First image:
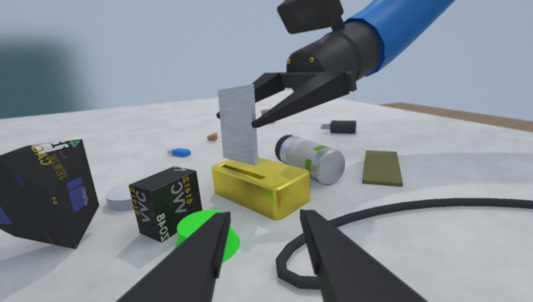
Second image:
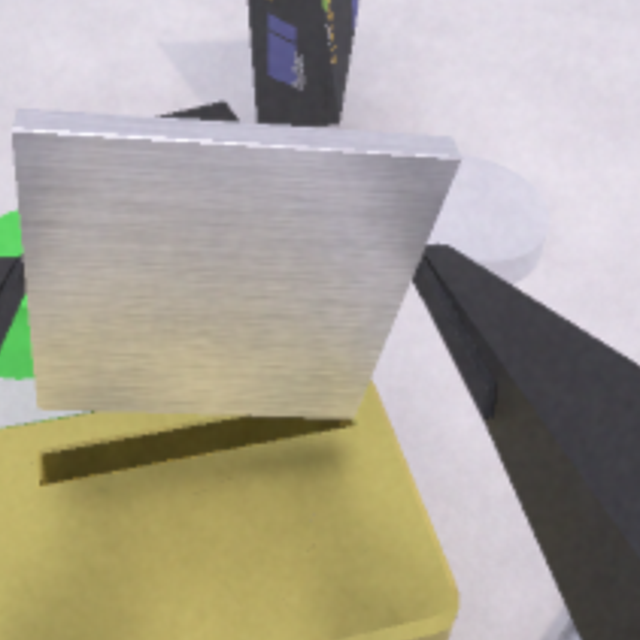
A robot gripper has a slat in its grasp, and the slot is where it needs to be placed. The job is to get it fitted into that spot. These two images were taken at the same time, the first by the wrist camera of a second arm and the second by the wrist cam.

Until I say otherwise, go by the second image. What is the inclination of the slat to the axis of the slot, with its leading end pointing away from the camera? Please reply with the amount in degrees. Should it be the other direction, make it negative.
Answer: 6

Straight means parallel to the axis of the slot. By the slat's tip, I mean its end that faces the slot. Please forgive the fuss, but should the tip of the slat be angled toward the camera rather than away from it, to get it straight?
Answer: Yes

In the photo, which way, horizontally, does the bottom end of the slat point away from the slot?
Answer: Left

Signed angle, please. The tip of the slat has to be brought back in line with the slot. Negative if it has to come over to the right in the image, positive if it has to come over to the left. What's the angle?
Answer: -6°

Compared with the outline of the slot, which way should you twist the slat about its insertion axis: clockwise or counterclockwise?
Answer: Twist it counterclockwise.

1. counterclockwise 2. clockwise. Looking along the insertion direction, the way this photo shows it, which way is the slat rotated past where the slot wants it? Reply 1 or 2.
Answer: 2
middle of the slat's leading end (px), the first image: (239, 161)
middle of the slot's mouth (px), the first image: (241, 170)
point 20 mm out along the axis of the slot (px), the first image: (239, 150)
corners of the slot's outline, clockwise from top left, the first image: (219, 165), (224, 163), (265, 176), (260, 179)
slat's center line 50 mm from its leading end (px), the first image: (235, 106)
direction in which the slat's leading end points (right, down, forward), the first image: [0.05, 0.99, 0.16]
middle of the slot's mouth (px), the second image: (199, 437)
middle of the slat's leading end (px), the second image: (199, 403)
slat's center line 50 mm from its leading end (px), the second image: (228, 218)
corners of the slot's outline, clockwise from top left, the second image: (40, 452), (343, 395), (353, 423), (39, 483)
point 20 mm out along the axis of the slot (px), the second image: (195, 370)
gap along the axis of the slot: 1.0 cm
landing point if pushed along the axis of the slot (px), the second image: (200, 435)
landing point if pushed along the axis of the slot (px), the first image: (240, 170)
